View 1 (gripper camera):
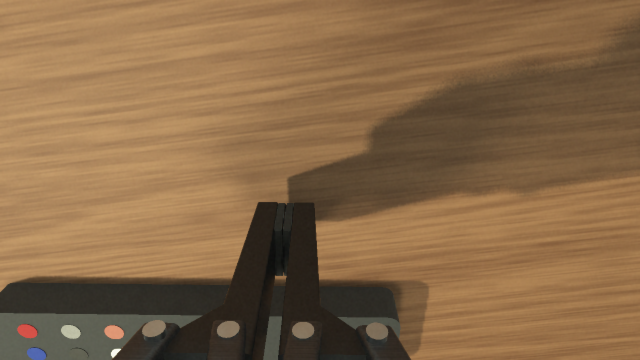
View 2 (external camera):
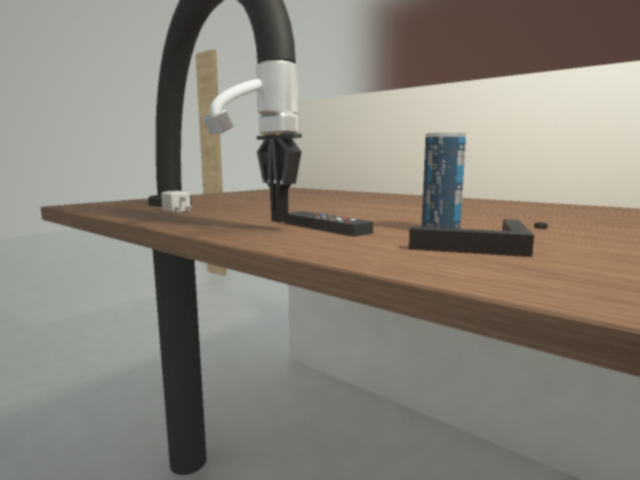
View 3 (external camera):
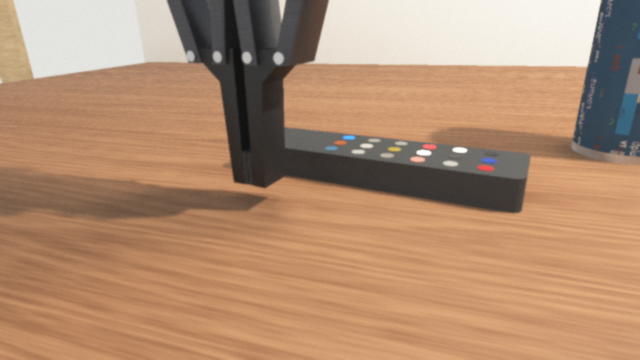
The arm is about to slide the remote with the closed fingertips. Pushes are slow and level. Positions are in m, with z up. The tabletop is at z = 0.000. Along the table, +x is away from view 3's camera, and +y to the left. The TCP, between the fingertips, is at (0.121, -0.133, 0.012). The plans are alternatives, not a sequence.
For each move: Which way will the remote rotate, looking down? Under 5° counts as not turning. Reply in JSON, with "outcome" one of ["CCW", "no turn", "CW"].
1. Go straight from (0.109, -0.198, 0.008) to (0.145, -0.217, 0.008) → {"outcome": "CCW"}
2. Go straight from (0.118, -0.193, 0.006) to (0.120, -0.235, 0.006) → {"outcome": "CCW"}
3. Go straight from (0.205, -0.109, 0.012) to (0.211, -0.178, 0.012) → {"outcome": "CW"}
